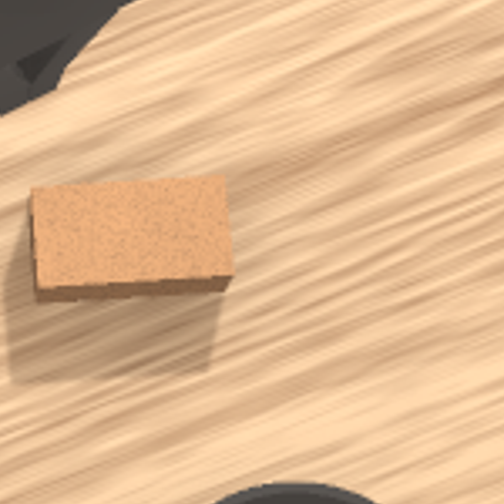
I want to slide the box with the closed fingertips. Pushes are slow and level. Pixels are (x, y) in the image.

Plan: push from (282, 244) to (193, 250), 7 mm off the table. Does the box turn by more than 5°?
No.
